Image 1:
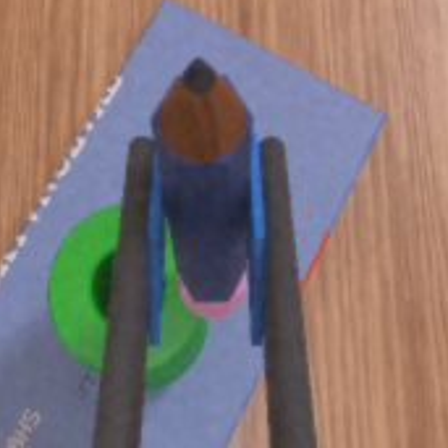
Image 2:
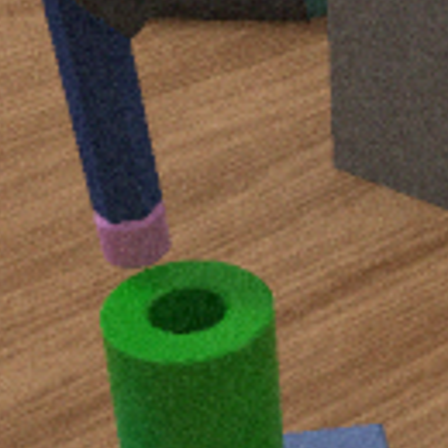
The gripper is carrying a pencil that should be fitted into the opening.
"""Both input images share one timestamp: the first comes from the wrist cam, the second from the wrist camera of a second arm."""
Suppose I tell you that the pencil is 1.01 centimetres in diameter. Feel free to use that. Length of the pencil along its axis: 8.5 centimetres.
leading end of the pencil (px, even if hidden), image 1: [212, 283]
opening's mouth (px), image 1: [127, 285]
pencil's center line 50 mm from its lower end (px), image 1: [205, 184]
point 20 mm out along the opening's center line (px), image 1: [118, 266]
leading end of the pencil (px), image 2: [138, 251]
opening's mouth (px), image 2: [186, 307]
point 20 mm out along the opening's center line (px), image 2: [173, 184]
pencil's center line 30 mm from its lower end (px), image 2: [98, 72]
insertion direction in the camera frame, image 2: [0.06, 0.82, 0.58]
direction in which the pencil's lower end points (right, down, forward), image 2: [0.12, 0.77, 0.62]
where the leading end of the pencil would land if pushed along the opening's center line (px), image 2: [140, 267]
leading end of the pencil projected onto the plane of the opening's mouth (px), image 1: [212, 285]
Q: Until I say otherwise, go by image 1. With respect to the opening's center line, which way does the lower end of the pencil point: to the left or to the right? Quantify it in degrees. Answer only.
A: right, 1°
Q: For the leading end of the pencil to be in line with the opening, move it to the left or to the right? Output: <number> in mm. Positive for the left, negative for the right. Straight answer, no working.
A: 12.8
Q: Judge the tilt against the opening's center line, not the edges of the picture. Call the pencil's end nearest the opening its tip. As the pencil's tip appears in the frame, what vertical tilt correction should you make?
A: Tip tilted up
